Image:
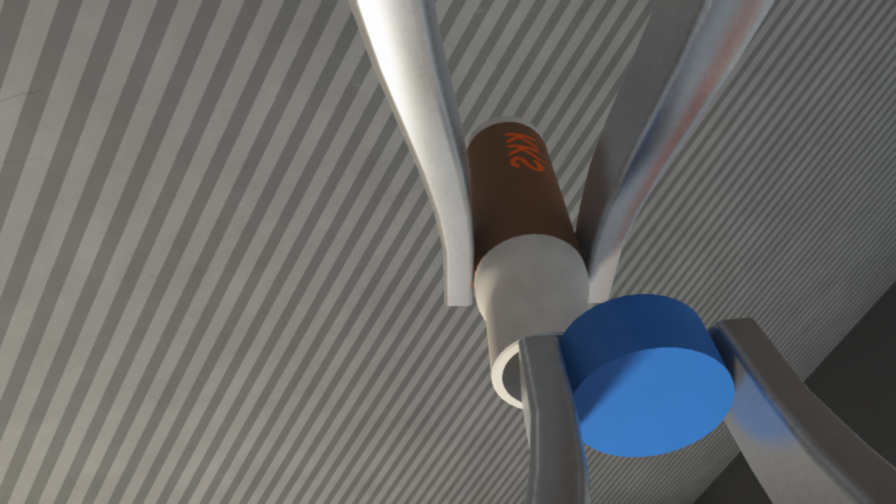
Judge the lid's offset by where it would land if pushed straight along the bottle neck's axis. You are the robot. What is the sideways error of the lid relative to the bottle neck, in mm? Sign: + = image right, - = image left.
+14 mm
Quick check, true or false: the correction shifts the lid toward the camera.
False
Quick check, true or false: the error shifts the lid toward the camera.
True
